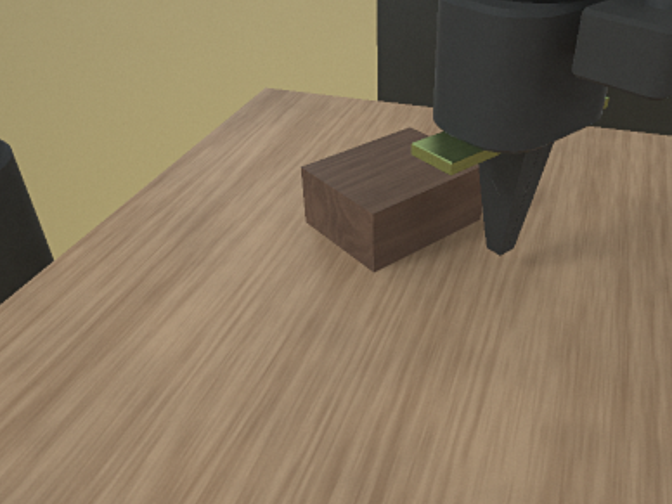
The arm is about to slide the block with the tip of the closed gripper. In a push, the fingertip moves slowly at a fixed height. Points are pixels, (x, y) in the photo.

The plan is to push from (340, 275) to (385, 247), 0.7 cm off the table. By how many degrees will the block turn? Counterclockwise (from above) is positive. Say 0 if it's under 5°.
8

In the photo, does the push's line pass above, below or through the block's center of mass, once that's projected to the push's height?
Below it

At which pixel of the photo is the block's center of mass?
(393, 194)
